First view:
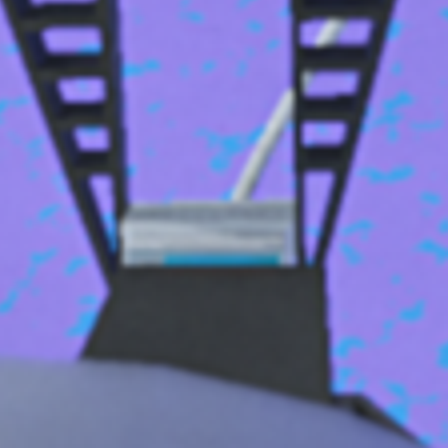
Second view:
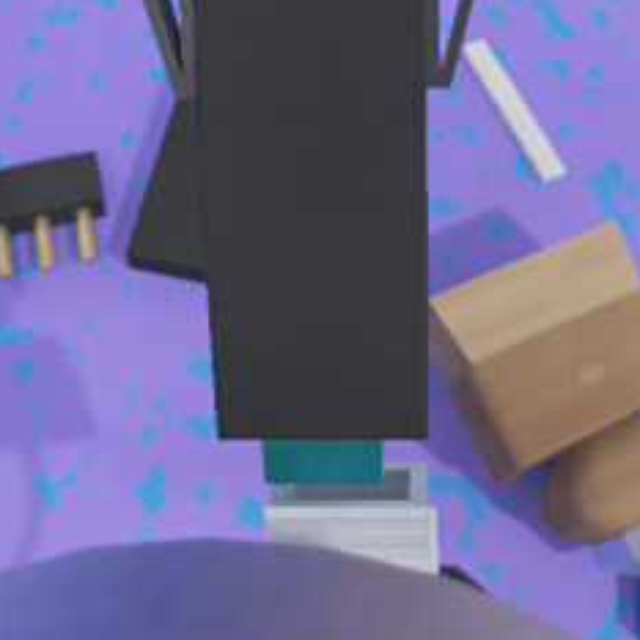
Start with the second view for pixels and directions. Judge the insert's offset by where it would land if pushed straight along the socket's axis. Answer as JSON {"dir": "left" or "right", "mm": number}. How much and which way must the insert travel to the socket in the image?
{"dir": "right", "mm": 3.1}

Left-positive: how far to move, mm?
-3.1 mm

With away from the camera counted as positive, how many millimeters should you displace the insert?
2.6 mm

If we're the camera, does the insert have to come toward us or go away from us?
away from us
